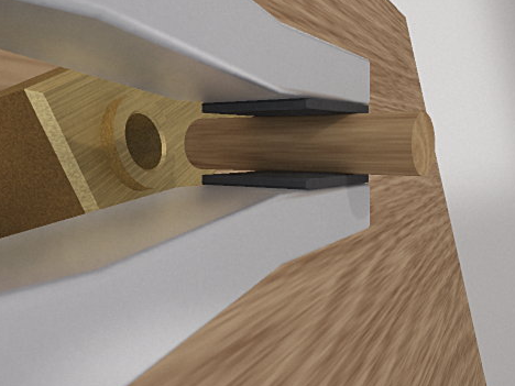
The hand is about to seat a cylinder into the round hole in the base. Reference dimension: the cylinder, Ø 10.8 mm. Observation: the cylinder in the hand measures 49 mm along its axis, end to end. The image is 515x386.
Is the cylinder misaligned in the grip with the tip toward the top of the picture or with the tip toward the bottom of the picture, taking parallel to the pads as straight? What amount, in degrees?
0°
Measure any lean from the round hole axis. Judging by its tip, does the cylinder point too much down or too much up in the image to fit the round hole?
up
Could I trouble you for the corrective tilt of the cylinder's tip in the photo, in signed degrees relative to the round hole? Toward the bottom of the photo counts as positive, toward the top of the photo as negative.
+10°
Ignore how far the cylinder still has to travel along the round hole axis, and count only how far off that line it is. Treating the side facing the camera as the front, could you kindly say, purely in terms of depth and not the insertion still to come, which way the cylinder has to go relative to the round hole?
Toward the front
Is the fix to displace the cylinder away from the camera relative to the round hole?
No
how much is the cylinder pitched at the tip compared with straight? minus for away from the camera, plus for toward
-13°
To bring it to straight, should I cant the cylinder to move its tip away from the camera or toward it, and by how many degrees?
Tip toward the camera, 13°
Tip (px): [202, 143]
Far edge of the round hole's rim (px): [162, 137]
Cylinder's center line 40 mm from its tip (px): [372, 143]
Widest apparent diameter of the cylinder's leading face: 51 px
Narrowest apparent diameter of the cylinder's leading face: 35 px
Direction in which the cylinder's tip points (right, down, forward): [-0.84, 0.00, 0.55]
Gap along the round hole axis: 11.6 mm
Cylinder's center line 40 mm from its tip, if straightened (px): [382, 98]
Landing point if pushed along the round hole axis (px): [157, 154]
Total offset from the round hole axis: 4.3 mm
